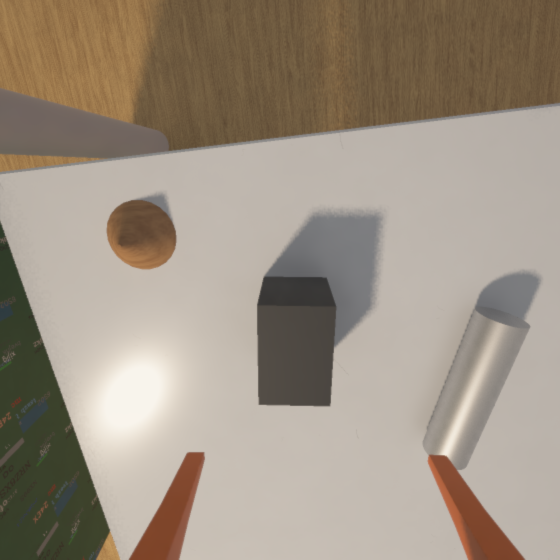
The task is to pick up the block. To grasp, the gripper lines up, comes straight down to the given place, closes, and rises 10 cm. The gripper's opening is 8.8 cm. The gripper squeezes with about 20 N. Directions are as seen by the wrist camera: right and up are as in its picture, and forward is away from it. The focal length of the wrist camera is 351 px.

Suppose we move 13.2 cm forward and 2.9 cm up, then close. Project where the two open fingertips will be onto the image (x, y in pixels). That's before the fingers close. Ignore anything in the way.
(240, 333) and (355, 333)

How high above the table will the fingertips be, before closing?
4.4 cm

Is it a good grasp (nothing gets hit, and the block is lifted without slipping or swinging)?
Yes.

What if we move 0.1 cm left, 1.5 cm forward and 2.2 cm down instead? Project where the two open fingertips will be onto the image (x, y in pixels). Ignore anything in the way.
(209, 487) and (411, 490)

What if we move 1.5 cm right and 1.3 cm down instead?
(241, 488) and (465, 491)

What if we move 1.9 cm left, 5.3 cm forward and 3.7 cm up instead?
(190, 339) and (351, 339)

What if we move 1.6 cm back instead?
(195, 477) and (446, 481)

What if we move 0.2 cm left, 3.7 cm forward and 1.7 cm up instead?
(216, 385) and (392, 386)

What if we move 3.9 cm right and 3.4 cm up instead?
(302, 370) and (527, 371)

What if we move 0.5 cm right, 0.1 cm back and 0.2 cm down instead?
(217, 460) and (441, 463)
